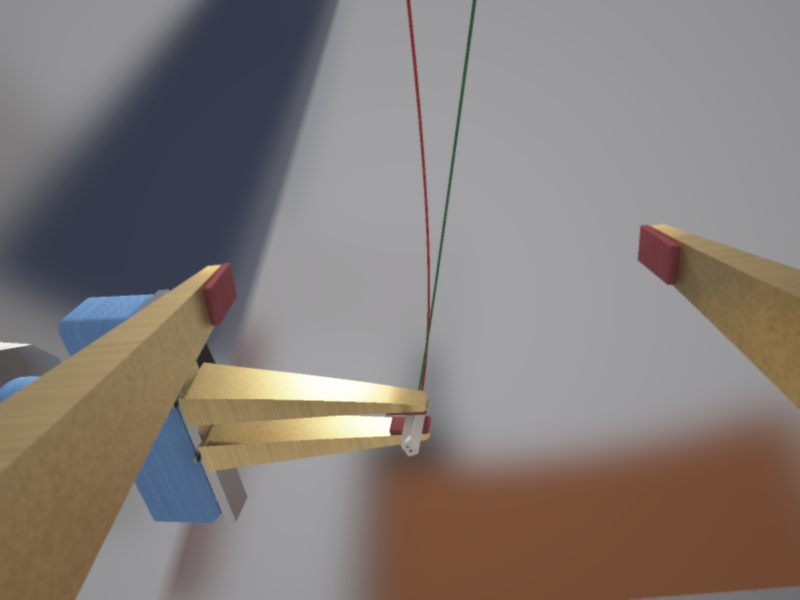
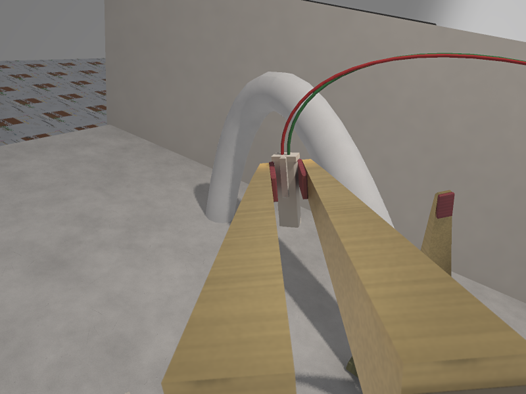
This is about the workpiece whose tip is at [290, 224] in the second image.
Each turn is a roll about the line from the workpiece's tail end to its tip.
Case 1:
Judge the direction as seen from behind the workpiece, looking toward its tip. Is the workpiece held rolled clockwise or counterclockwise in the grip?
Clockwise

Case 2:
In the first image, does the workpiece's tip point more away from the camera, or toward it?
Toward
